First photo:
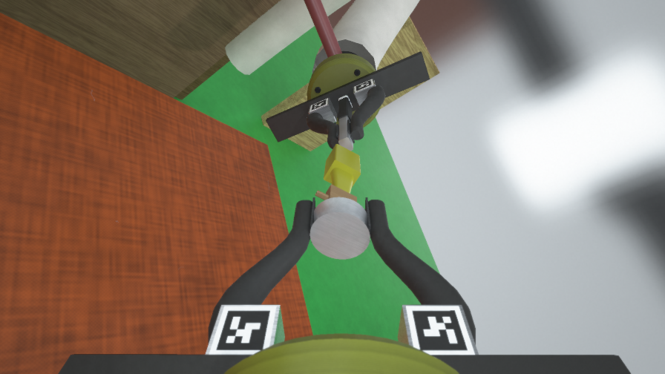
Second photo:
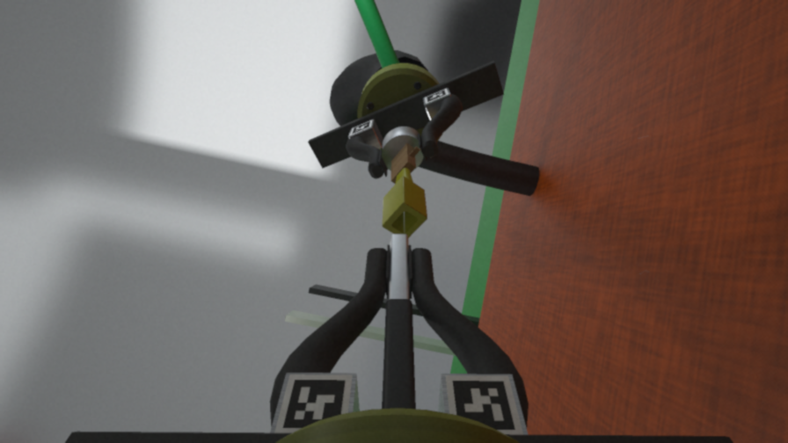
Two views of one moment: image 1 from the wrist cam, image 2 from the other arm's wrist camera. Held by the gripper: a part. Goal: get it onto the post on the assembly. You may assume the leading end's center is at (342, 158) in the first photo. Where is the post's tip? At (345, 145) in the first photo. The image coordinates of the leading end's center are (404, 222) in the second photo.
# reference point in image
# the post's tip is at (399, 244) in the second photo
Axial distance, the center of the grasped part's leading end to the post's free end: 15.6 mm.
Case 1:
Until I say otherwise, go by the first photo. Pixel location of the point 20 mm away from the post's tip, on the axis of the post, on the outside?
(346, 160)
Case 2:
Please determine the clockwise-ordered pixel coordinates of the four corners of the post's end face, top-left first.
(337, 140), (348, 136), (354, 149), (343, 153)
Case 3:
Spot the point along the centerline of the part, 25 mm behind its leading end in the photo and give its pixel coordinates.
(341, 179)
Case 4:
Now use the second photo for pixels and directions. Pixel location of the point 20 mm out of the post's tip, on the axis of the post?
(399, 216)
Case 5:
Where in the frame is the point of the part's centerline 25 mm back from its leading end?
(403, 191)
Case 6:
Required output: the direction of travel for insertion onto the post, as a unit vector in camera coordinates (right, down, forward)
[-0.01, 0.53, -0.85]
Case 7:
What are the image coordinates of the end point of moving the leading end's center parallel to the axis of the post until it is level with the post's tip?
(405, 244)
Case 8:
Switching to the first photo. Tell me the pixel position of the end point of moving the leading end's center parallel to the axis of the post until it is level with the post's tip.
(342, 146)
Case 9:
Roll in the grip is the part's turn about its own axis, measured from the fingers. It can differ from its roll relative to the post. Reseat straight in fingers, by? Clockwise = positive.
-30°
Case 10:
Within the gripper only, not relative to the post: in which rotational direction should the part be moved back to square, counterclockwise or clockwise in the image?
Counterclockwise
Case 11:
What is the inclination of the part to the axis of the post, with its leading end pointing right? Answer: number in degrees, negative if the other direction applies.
1
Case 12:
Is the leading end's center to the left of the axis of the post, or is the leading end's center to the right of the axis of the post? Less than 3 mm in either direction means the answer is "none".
none
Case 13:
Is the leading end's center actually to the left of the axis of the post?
yes
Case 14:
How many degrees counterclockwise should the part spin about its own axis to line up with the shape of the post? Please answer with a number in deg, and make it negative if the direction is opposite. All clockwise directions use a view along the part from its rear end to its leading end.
-37
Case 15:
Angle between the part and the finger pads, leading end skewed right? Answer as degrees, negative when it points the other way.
1
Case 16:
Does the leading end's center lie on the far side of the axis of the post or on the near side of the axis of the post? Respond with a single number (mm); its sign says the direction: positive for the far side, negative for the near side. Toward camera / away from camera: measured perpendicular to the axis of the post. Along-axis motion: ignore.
0.9
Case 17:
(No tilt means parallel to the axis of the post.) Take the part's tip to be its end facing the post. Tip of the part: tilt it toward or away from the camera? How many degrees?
Toward, 3°
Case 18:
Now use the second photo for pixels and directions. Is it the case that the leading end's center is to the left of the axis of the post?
no
